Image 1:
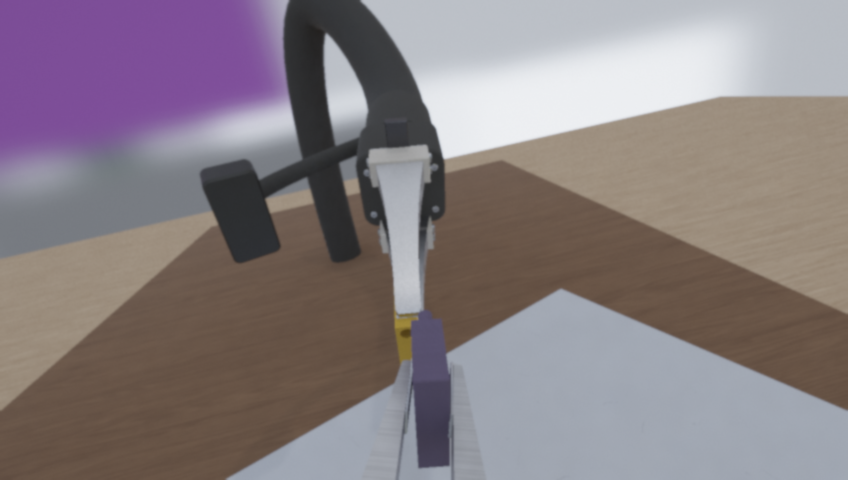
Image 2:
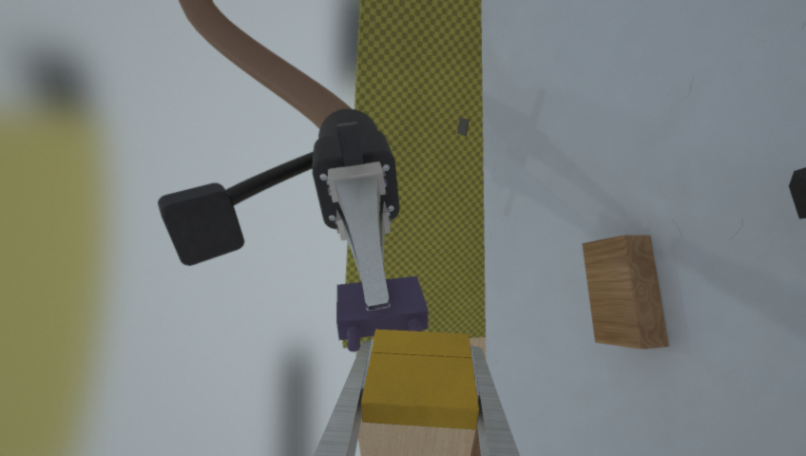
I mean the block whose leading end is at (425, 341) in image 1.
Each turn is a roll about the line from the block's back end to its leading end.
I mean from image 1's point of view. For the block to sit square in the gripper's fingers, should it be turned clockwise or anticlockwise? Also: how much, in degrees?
clockwise, 4°
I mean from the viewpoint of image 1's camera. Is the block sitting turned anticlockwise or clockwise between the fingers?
anticlockwise
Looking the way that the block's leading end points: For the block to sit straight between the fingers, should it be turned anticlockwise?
no
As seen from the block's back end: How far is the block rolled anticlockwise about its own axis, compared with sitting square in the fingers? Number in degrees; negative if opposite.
4
